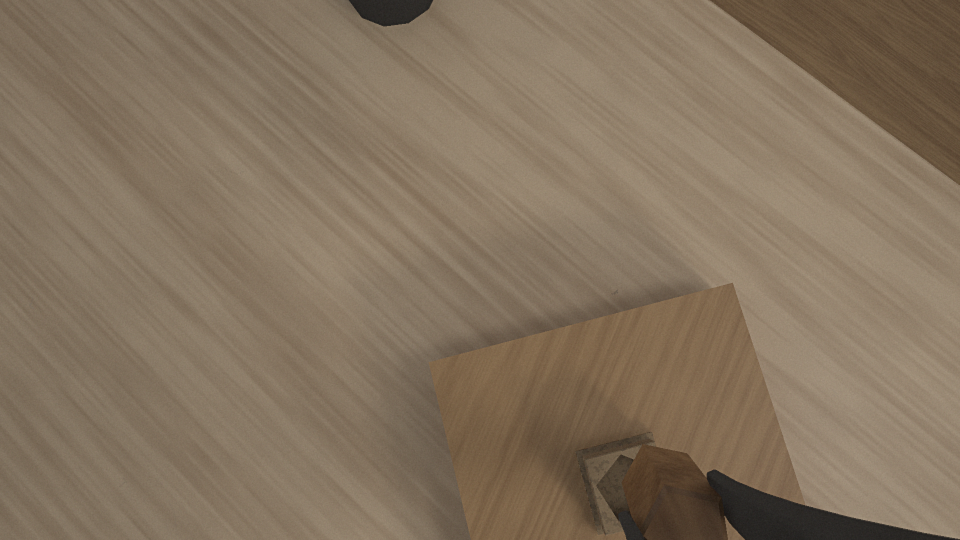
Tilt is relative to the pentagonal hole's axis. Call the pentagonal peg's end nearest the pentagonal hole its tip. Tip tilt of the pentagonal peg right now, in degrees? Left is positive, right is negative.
-3°

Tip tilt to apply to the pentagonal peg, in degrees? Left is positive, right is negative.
+3°

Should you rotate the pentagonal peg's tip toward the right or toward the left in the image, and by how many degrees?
Toward the left, 3°

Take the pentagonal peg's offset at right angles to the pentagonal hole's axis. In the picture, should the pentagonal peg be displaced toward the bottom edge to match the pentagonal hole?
Yes

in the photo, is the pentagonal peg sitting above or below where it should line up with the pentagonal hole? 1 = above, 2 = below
1

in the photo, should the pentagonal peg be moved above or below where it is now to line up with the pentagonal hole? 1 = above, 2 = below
2

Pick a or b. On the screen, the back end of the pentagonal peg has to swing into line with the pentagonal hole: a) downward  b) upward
b

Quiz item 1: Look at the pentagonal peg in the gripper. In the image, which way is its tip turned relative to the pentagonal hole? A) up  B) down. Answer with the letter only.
A

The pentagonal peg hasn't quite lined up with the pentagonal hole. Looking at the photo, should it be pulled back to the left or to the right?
It should be pulled back to the left.

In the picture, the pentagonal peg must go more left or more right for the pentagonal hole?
More left

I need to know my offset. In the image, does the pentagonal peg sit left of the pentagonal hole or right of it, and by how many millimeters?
Right of it, 4.1 mm

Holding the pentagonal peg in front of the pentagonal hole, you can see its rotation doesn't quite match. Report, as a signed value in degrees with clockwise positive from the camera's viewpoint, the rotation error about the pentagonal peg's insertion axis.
-10 degrees
